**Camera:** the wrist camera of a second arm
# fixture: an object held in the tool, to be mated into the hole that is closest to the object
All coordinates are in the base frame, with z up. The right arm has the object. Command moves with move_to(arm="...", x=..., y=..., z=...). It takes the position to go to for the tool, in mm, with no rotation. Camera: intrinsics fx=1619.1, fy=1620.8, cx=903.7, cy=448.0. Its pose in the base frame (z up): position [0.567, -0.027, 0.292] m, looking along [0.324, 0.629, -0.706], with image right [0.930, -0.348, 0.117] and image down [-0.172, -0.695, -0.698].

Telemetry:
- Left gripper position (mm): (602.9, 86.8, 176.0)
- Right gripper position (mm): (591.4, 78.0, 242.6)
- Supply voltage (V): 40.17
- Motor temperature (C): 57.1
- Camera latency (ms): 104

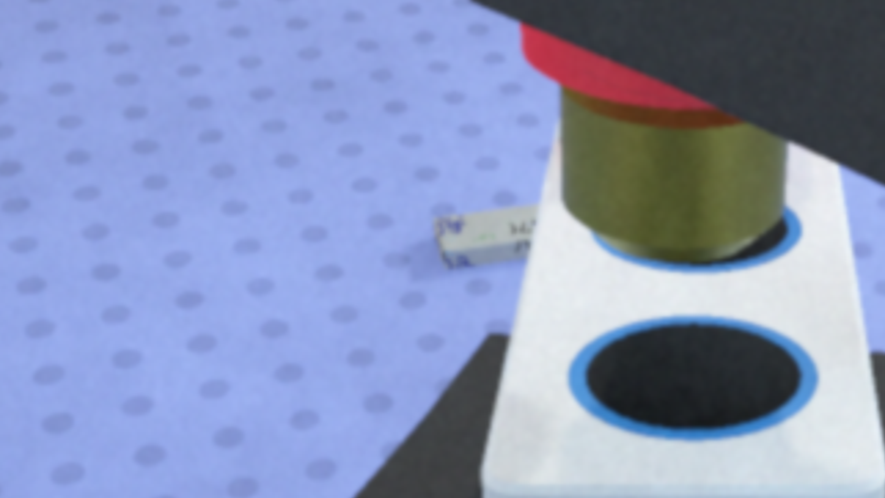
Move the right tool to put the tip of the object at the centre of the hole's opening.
move_to(arm="right", x=591.8, y=72.7, z=232.1)
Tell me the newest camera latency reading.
104 ms
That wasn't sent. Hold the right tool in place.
move_to(arm="right", x=591.4, y=78.0, z=242.6)
